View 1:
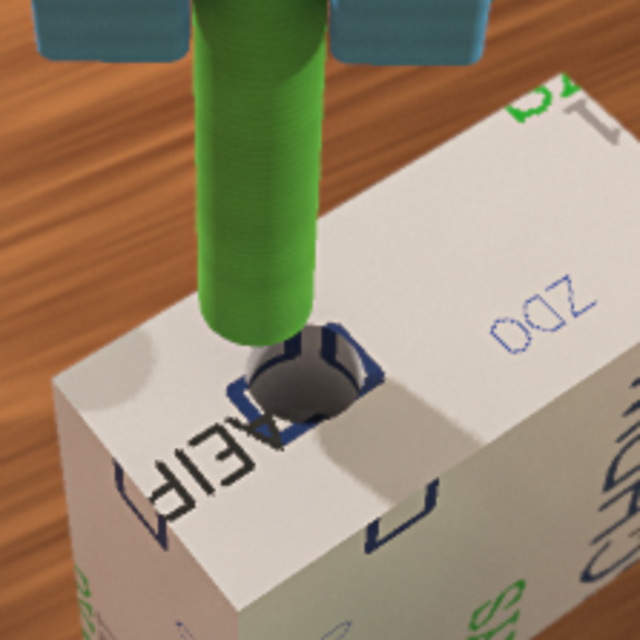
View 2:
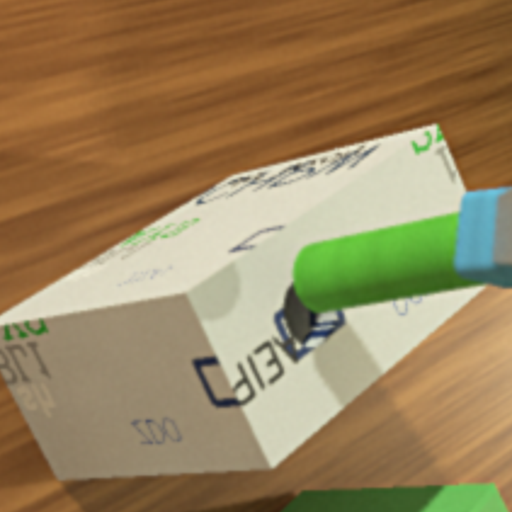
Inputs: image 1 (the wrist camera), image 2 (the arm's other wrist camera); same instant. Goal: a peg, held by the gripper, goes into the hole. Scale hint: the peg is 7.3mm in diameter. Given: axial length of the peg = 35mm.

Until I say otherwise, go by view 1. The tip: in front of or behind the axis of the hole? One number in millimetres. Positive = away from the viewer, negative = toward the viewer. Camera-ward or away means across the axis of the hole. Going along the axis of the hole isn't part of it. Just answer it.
+2
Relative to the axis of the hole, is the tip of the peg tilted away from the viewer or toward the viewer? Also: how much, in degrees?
Toward, 1°
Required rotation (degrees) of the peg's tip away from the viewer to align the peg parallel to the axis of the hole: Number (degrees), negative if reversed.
+1
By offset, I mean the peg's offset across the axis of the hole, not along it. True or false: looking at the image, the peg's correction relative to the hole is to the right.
True
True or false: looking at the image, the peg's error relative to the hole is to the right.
False
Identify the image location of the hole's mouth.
[304, 373]
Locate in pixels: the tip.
[256, 299]
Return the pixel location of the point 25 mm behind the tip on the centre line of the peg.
[259, 32]
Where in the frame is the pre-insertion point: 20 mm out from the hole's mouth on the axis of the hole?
[312, 183]
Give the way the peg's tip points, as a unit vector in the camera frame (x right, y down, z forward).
[0.00, 0.65, 0.76]
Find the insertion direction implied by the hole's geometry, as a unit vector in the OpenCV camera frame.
[0.00, 0.64, 0.77]
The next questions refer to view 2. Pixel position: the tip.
[319, 277]
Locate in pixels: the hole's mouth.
[310, 311]
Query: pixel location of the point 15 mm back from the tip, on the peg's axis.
[426, 256]
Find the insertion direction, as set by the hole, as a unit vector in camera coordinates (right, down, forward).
[-0.77, 0.13, 0.63]
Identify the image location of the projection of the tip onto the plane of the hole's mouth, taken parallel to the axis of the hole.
[289, 283]
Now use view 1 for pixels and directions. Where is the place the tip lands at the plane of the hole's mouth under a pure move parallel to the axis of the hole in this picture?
[255, 339]
